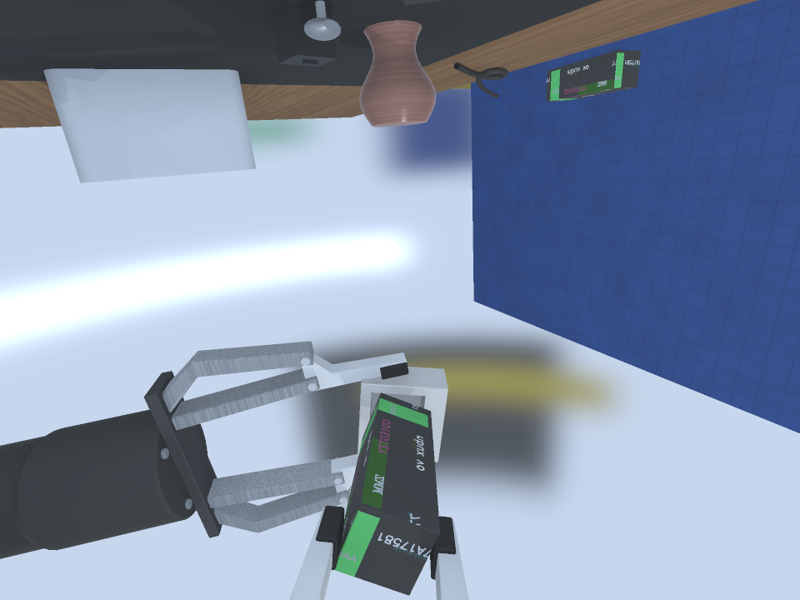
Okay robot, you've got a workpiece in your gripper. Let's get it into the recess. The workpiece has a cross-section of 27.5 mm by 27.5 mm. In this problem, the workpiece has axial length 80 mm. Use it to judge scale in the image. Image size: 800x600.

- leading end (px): [396, 423]
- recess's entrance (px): [396, 416]
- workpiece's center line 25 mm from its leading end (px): [394, 452]
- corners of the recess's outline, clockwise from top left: [371, 392], [425, 396], [420, 440], [368, 437]
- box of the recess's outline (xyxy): [368, 392, 425, 440]
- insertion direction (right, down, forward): [0.00, -0.35, 0.94]
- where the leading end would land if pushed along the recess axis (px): [396, 416]
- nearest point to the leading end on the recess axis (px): [396, 424]
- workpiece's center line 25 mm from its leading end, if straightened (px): [396, 458]
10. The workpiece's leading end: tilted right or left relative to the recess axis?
right
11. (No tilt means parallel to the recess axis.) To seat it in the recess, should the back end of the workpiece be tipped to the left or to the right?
right
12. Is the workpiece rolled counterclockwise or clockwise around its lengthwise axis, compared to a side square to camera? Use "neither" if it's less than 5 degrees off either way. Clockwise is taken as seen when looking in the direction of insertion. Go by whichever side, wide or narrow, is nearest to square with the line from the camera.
clockwise
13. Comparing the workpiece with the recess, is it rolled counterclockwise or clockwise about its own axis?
clockwise
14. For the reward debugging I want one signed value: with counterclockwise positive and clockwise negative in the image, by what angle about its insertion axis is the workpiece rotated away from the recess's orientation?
-16°
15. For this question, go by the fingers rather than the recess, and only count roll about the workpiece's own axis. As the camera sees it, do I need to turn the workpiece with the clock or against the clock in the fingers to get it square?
against
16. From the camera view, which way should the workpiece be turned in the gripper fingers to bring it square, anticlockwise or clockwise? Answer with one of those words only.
anticlockwise
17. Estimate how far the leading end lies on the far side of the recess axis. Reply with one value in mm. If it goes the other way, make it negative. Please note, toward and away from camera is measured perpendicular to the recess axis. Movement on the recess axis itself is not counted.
-0.1
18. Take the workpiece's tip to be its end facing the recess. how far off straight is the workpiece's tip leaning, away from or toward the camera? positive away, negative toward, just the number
+7°
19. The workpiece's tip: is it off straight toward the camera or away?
Away, by 7°.
